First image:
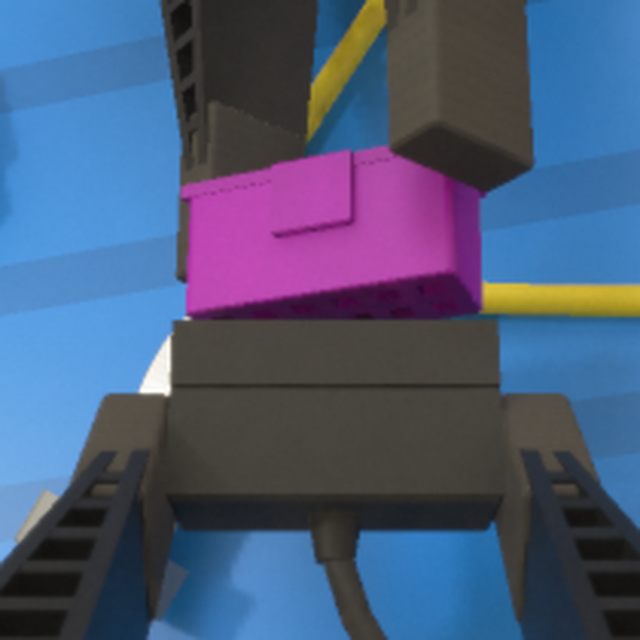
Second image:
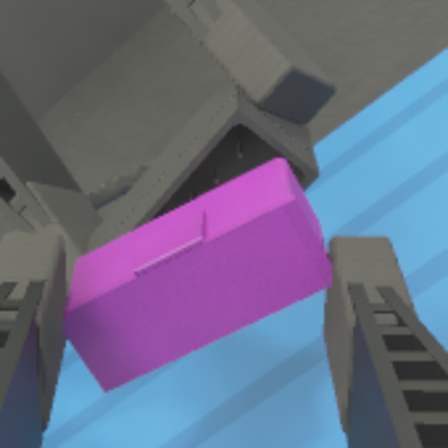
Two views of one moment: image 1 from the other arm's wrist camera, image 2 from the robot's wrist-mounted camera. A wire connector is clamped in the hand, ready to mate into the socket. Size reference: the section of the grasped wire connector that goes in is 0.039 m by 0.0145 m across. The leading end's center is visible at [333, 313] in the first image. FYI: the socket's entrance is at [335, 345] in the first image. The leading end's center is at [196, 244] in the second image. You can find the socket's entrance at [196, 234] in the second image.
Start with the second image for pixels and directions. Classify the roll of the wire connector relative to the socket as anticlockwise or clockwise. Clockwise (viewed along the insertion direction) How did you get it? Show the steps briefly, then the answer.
Across its leading end, its midline runs from [95, 295] to [303, 191]
Matched to the socket, that would run from [123, 324] to [275, 158]
So it's rolled about 22° clockwise
=> clockwise

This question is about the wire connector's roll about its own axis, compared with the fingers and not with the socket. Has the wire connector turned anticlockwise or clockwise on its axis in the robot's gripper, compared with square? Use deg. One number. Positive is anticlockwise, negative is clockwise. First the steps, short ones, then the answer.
Across its leading end, its midline runs from [95, 295] to [303, 191]
Square in the fingers, that would run from [78, 243] to [315, 245]
So it's rolled about 29° anticlockwise
=> +29

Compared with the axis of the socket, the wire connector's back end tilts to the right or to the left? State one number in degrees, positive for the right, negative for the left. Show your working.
Leading end at [196, 244]
10 mm back along its center line: [196, 271]
If it were straight, that would be at [196, 270]
The difference has a component of 0.1 px to the left
At about 6.4 px/mm, that's 0.1 / 6.4 = 0.0 mm
Its back end leans asin(0.0 / 10) = 0° that way
=> 0

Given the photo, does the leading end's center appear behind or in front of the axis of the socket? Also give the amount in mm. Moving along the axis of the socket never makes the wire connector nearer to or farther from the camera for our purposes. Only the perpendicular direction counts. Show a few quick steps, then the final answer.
The second image: leading end at [196, 244], socket at [196, 234]
The first image: leading end at [333, 313], socket at [335, 345]
Let g be the gap along the axis, d the offset away from the second image's camera, and s the offset to the right in the second image
s ≈ 0.1 mm
In the second image it looks 1.6 mm out along the axis: 0.41 g + 0.91 d = 1.6
In the first image it looks 4.3 mm out along the axis: 0.93 g - 0.23 d - 0.29 s = 4.3
Solving: g = 4.6 mm, d = -0.3 mm
=> 0.3 mm in front
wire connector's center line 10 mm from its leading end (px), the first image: [333, 247]
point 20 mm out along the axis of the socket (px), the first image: [335, 213]
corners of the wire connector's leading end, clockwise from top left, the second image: [72, 260], [282, 154], [323, 227], [117, 328]
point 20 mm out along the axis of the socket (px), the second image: [195, 287]
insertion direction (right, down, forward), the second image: [0.01, -0.43, 0.90]
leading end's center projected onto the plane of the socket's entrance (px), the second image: [196, 233]
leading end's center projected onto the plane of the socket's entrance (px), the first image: [333, 345]
